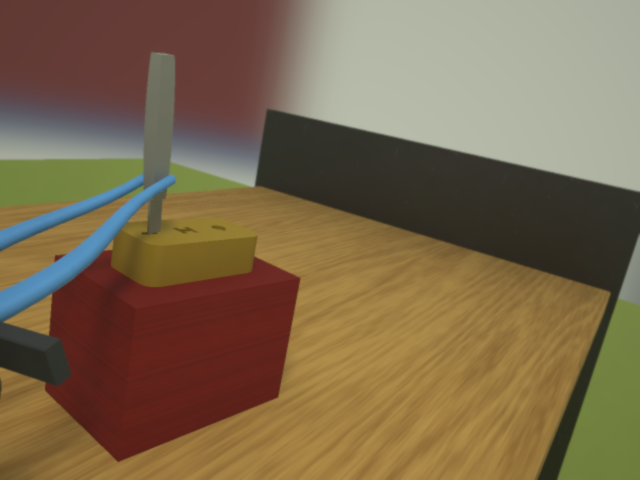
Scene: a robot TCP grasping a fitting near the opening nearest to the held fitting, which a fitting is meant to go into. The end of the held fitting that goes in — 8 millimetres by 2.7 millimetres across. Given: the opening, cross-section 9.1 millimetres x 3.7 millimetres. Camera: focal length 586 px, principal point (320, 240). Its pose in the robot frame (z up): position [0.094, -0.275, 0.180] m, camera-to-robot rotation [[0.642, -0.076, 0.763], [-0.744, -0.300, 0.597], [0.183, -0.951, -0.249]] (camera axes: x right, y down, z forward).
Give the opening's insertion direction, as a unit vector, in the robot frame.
[0.00, 0.00, -1.00]
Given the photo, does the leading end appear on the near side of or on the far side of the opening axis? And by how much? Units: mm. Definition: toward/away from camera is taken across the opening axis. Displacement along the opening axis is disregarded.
0.8 mm to the far side
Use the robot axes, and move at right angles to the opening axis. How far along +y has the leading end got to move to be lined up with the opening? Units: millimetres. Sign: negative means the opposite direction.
0.5
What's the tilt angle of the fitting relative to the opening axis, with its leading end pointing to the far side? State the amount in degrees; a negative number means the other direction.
3.4
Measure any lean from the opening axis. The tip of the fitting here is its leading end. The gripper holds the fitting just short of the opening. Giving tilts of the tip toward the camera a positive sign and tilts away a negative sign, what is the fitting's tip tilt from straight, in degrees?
-3.4°
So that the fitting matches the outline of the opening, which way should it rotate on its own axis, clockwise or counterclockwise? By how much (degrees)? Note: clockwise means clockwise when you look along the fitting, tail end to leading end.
Can't tell exactly from this view: probably between 26.0° clockwise and 3.0° counterclockwise. I'd look again from closer, or from another side.
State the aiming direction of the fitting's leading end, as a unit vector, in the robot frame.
[0.08, 0.02, -1.00]
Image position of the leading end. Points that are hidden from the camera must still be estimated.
(152, 232)
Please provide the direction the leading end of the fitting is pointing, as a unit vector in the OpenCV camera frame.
[-0.14, 0.94, 0.32]
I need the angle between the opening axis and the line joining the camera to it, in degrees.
73.8
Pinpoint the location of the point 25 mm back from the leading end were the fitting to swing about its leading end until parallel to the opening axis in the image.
(158, 184)
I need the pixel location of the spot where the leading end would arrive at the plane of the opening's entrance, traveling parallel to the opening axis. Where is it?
(152, 233)
